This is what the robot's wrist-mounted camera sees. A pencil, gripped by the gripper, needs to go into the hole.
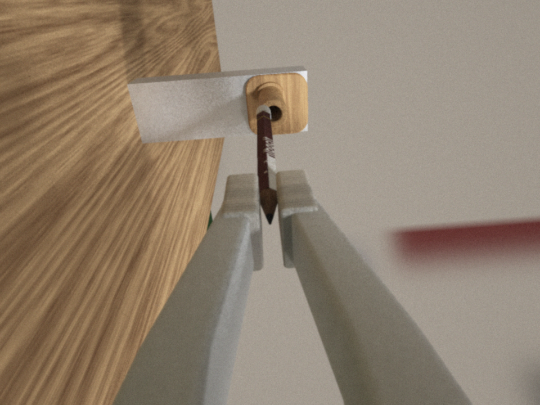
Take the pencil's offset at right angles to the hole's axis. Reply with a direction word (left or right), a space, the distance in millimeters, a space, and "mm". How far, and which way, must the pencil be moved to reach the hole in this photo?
right 6 mm

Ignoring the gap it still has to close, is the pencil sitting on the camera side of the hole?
Yes

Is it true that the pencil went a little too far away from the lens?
No

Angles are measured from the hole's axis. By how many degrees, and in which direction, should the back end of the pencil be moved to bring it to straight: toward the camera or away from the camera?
2.4°, toward the camera

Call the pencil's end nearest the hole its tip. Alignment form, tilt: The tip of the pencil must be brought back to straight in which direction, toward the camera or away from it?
The tip must be brought back 2.4° away from the camera.
